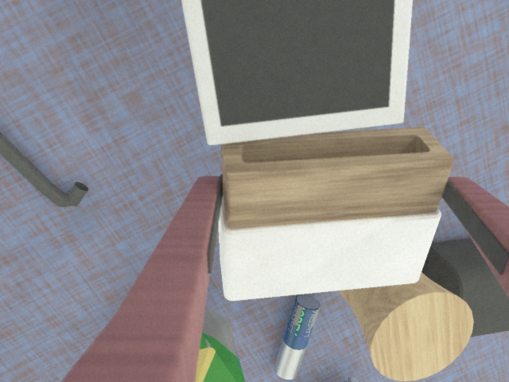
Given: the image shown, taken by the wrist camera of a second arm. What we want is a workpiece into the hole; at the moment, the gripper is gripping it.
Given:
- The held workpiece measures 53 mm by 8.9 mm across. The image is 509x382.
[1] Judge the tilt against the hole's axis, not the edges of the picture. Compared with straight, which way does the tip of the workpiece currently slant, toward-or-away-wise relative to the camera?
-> Toward the camera
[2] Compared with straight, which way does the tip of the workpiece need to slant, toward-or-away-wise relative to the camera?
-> Away from the camera
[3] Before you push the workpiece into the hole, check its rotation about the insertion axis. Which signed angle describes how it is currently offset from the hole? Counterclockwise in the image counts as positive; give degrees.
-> -6°
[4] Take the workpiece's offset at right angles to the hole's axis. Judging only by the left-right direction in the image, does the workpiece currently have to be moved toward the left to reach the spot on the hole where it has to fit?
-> No
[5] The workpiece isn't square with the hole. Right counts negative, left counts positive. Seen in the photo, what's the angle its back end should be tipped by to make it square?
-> -8°
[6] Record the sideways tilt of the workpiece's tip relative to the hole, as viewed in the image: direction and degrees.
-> Right, 8°
